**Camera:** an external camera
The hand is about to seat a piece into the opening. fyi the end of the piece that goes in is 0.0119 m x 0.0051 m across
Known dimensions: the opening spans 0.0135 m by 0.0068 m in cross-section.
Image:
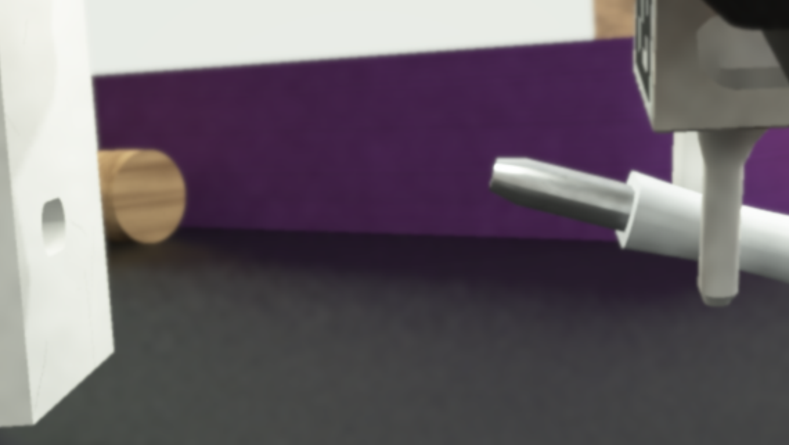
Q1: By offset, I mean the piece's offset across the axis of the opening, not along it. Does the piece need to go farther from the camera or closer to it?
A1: Farther from the camera, by 4 mm.
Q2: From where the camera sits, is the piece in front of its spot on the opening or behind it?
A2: in front
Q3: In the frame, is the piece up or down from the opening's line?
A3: It's up from the line in the frame.
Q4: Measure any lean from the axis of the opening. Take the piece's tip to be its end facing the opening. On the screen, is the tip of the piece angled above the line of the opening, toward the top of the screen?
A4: Yes
